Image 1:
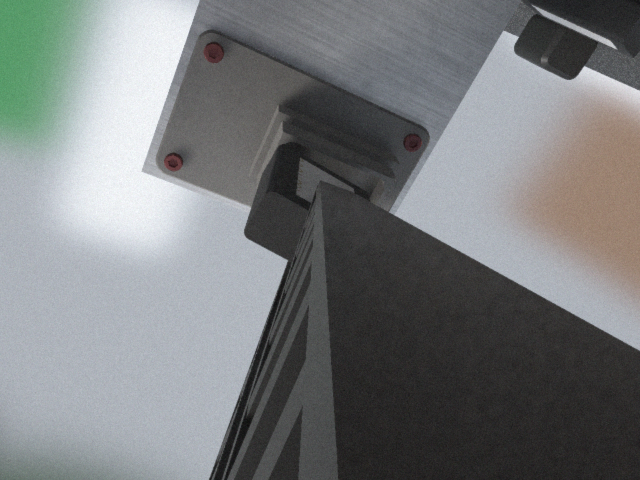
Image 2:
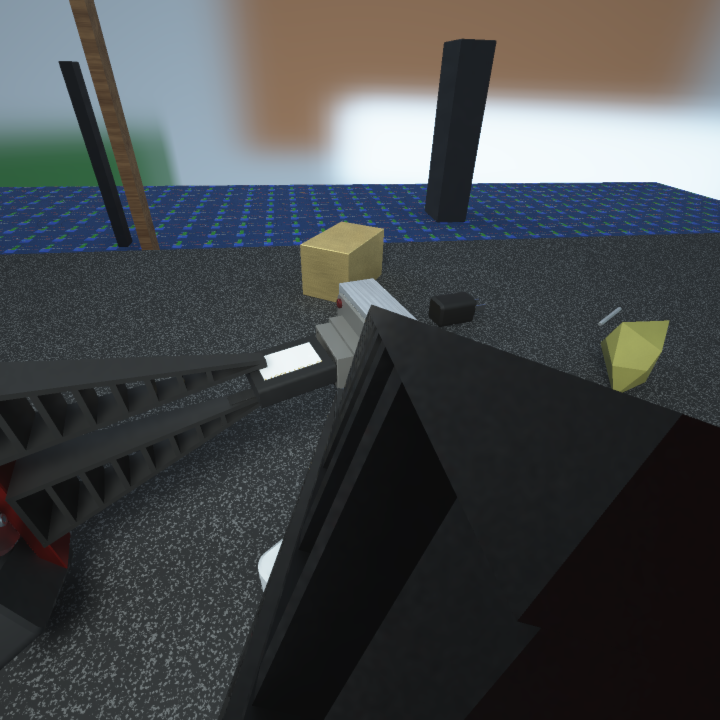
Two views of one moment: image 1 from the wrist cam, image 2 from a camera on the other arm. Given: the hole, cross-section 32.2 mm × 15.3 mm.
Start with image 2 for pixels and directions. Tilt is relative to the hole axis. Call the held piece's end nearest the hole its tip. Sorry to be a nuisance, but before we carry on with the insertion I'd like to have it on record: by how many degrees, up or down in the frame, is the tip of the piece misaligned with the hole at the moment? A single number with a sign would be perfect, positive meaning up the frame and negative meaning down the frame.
+6°
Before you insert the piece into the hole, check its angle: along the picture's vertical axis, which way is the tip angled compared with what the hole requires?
Up
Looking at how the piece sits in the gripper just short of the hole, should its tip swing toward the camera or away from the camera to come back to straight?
Its tip should swing 3° toward the camera.
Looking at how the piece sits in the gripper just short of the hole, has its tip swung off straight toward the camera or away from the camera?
Its tip has swung 3° away from the camera.
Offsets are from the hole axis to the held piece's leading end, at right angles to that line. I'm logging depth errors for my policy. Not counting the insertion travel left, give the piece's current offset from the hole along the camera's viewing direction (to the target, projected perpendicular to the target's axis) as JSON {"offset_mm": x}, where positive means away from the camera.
{"offset_mm": -3}
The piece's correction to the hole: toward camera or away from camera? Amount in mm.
Away from camera, 3 mm.
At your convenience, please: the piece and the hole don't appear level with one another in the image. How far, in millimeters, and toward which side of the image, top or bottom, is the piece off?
Toward the bottom, 1 mm
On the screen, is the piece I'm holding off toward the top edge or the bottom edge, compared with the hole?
bottom
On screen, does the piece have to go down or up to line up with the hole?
Up
